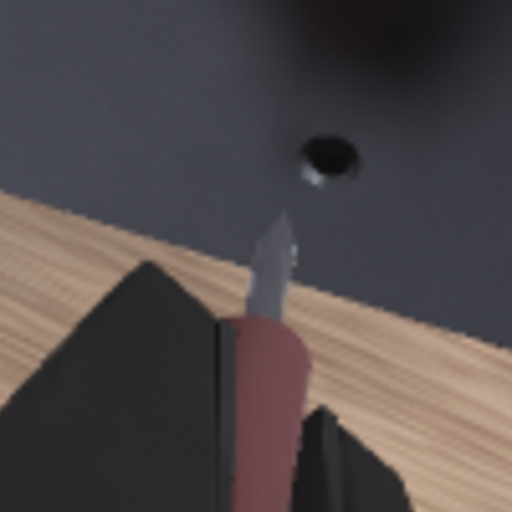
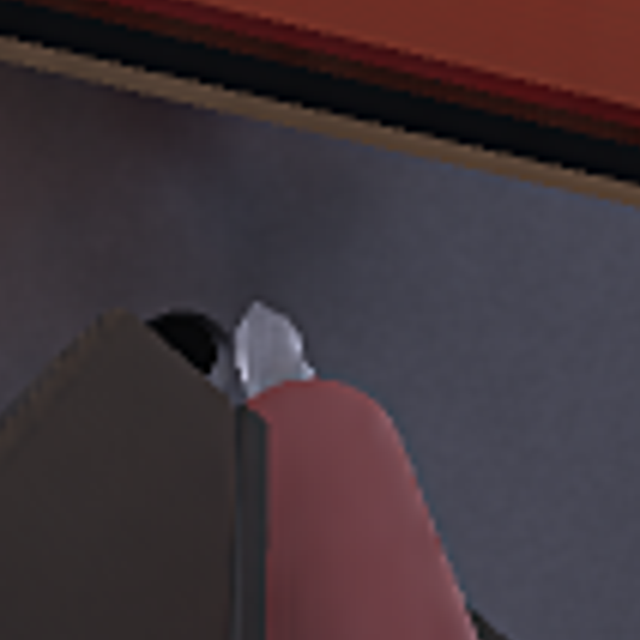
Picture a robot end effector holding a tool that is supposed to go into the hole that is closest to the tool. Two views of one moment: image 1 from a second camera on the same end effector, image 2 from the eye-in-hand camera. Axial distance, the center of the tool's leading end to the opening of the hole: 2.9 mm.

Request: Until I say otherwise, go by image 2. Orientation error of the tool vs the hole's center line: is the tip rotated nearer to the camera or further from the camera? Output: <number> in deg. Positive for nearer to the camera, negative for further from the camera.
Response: 0.4
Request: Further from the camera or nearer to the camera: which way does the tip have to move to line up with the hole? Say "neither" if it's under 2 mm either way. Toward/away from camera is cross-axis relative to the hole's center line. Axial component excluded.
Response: further
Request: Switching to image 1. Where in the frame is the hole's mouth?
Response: (329, 161)
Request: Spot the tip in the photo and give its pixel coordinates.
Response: (283, 214)
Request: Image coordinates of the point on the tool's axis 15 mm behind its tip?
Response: (261, 322)
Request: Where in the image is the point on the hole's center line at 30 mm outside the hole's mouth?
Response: (288, 390)
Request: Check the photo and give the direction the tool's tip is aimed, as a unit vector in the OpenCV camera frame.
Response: [0.13, -0.49, 0.86]
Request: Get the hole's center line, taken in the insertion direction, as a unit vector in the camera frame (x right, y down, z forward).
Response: [0.13, -0.50, 0.86]
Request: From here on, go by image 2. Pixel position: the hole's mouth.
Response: (180, 359)
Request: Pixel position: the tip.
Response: (255, 307)
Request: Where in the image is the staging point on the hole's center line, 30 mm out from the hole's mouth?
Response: (247, 625)
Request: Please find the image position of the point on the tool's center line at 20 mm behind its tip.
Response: (306, 473)
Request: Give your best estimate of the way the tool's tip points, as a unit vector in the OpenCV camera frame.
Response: [-0.13, -0.26, 0.96]
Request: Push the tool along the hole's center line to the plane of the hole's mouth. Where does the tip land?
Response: (248, 287)
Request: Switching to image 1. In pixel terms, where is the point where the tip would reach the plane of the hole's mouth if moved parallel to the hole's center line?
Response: (287, 195)
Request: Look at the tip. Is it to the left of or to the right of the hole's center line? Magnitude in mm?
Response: 3.0 mm left
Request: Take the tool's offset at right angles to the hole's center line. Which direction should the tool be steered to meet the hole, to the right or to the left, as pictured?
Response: It should be steered to the right.
